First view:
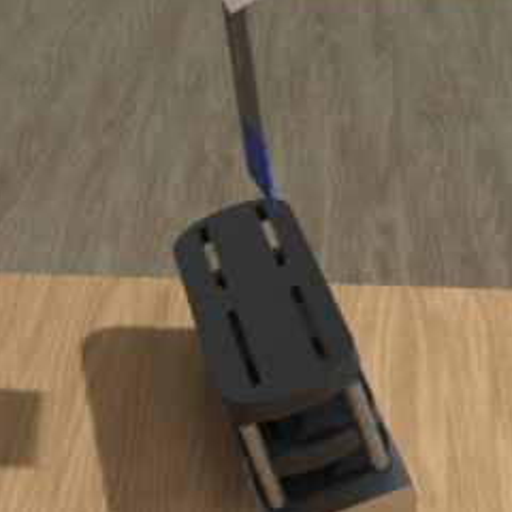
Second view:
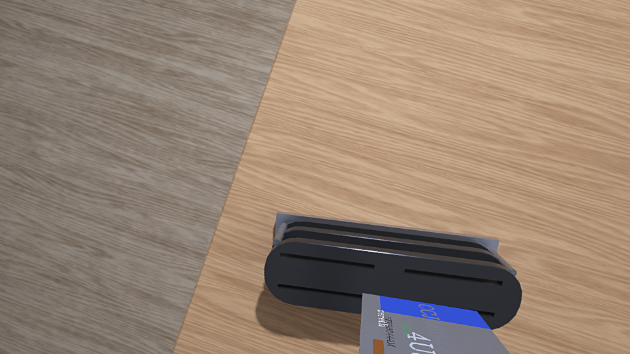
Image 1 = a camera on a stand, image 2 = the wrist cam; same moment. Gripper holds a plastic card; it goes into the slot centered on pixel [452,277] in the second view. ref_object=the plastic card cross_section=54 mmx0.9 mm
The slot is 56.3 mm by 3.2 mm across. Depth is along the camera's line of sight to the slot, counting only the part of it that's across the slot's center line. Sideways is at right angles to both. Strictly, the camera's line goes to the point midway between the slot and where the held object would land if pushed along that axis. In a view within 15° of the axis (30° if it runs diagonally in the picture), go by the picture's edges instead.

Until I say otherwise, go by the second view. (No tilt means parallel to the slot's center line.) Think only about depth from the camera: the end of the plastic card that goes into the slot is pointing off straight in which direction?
Away from the camera
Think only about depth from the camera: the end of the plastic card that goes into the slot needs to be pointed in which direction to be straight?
Toward the camera
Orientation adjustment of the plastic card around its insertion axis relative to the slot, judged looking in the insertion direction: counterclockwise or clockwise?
clockwise
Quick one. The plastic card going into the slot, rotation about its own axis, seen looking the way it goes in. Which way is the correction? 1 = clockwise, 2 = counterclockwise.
1
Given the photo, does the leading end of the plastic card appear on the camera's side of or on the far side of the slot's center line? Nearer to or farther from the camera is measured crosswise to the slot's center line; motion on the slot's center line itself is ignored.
camera's side
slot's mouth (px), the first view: (308, 321)
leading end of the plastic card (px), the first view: (261, 190)
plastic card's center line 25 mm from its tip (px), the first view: (249, 107)
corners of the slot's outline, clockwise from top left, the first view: (288, 287), (298, 284), (330, 357), (319, 361)
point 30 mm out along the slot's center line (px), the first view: (275, 232)
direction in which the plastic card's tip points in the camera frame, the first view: [0.15, 0.89, 0.42]
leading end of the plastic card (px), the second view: (417, 302)
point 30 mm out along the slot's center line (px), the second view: (473, 308)
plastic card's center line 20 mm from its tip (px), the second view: (424, 319)
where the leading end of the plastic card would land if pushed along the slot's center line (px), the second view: (404, 269)
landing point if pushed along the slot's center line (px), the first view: (296, 285)
